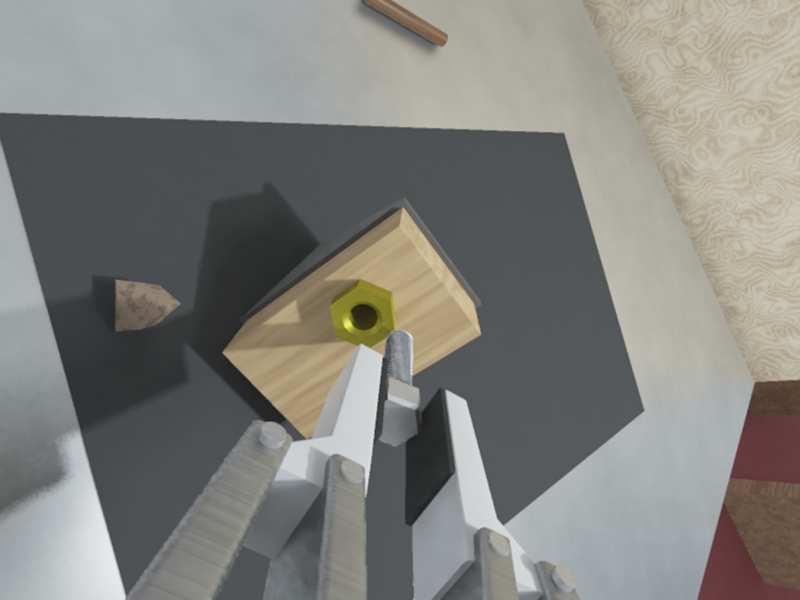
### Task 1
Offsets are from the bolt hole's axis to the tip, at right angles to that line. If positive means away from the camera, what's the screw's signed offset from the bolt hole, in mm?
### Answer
+4 mm

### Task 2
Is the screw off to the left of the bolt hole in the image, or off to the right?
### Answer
It's off to the right.
